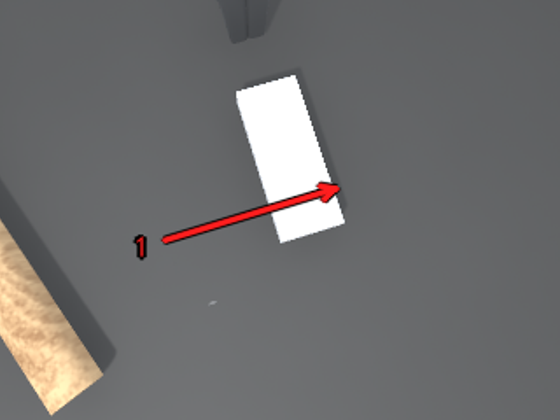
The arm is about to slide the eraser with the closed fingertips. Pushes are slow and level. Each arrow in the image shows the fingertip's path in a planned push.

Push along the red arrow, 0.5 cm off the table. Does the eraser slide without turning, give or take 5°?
No

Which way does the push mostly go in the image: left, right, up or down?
right

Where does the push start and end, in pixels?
From (165, 240) to (335, 188)
